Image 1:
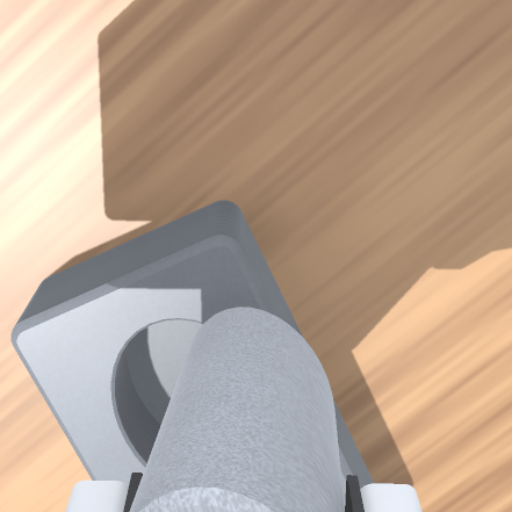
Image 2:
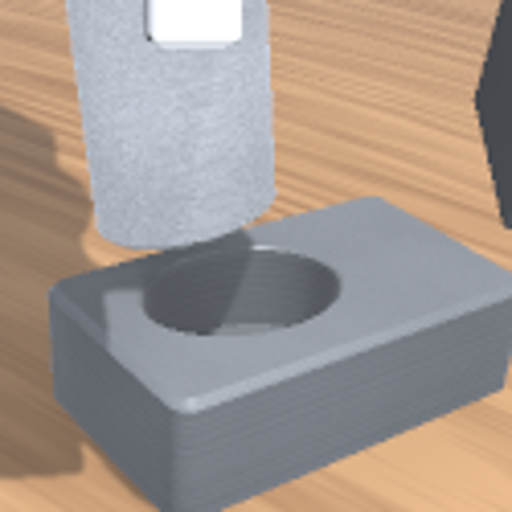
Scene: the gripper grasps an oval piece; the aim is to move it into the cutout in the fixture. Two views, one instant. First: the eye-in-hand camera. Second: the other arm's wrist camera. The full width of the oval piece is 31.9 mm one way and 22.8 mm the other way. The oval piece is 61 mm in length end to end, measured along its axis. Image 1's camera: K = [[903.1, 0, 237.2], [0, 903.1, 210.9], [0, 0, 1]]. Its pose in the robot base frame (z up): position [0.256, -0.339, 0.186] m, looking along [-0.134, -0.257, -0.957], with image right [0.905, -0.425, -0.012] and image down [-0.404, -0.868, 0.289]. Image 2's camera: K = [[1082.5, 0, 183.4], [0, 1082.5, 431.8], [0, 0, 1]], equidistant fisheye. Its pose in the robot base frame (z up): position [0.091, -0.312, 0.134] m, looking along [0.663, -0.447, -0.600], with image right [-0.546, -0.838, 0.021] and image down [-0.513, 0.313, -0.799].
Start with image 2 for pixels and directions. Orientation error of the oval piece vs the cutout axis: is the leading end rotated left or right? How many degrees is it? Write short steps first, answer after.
Leading end at (187, 213)
20 mm back along its center line: (178, 104)
If it were straight, that would be at (190, 101)
The difference has a component of 12.3 px left
At about 6.3 px/mm, that's 12.3 / 6.3 = 2.0 mm
Its back end leans asin(2.0 / 20) = 6° that way, so its leading end points right
Answer: 6° right
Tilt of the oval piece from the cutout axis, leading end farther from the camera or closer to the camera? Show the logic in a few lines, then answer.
Leading end at (187, 213)
20 mm back along its center line: (178, 104)
If it were straight, that would be at (190, 101)
The difference has a component of 3.1 px closer to the camera
At about 2.08 px/mm, that's 3.1 / 2.08 = 1.5 mm
Its back end leans asin(1.5 / 20) = 4° that way, so its leading end points farther from the camera
Answer: farther
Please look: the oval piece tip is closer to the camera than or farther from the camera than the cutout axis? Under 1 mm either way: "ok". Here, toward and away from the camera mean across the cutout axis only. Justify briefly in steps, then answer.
Image 2: leading end at (187, 213), cutout at (242, 287)
Image 1: leading end at (260, 397), cutout at (197, 412)
Let g be the gap along the axis, d the offset away from image 2's camera, and s the offset to the right in image 2
s ≈ -9.6 mm
In image 2 it looks 12.1 mm out along the axis: 0.87 g + 0.49 d + 0.01 s = 12.1
In image 1 it looks 9.7 mm across the axis (right is positive): 1.0 d - 0.07 s = 9.7
Solving: g = 8.9 mm, d = 9.0 mm
Answer: farther
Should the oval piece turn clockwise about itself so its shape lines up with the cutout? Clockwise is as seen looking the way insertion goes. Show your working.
Across its leading end, its midline runs from (109, 239) to (261, 188)
Matched to the cutout, that would run from (113, 242) to (257, 186)
So it's rolled about 5° clockwise
Answer: no
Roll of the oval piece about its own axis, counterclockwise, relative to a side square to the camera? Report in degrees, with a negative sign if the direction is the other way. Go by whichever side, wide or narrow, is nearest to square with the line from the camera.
+26
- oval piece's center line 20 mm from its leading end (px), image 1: (253, 453)
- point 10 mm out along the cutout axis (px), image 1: (194, 443)
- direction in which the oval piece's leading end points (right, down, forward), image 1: [0.07, -0.18, 0.98]
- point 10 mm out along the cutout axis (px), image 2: (245, 233)
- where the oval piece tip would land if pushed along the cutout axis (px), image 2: (186, 259)
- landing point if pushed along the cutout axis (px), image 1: (259, 372)
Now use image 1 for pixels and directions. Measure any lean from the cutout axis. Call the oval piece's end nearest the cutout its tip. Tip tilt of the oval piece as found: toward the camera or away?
As found, the tip is tilted 6° away from the camera.
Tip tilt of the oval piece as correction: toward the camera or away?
As correction, the tip should be tilted 6° toward the camera.
